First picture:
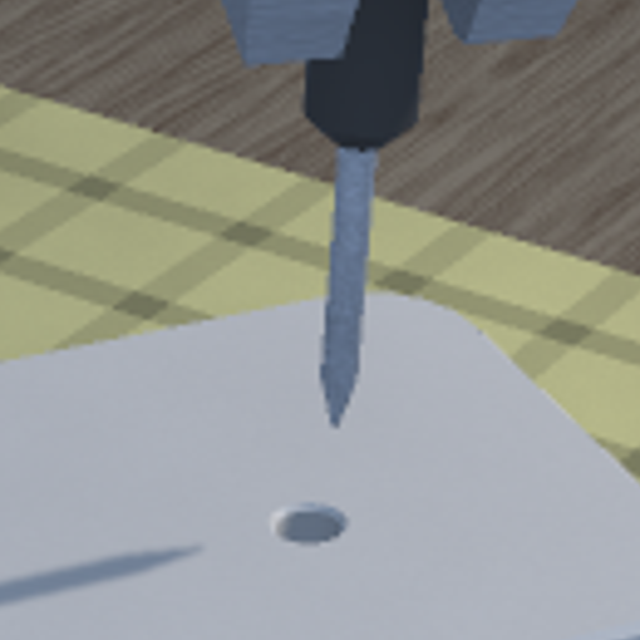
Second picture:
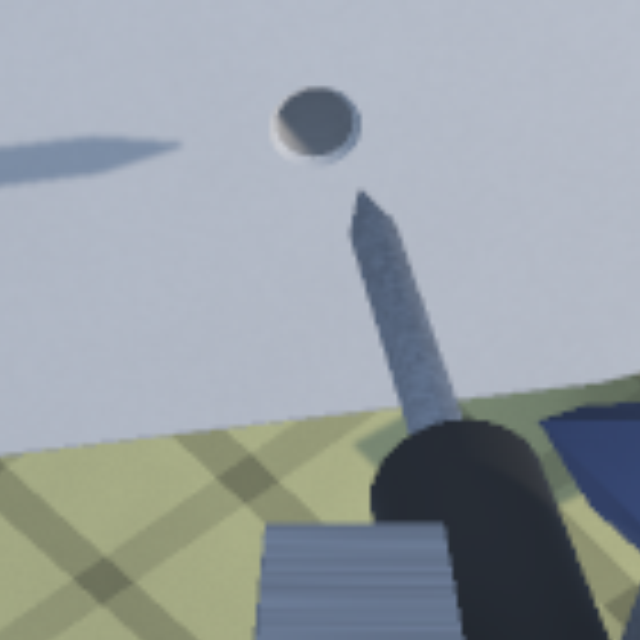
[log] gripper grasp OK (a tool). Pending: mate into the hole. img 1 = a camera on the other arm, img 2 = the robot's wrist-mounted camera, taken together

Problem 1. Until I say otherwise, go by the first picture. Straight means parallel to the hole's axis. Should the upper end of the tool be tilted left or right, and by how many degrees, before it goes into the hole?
Left, 3 degrees

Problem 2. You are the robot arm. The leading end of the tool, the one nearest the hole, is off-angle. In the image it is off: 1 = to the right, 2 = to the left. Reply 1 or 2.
2

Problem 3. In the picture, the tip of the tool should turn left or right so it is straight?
right

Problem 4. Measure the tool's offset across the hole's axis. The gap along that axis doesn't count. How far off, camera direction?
1 mm too far from the camera.

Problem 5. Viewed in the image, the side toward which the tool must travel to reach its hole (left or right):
Left
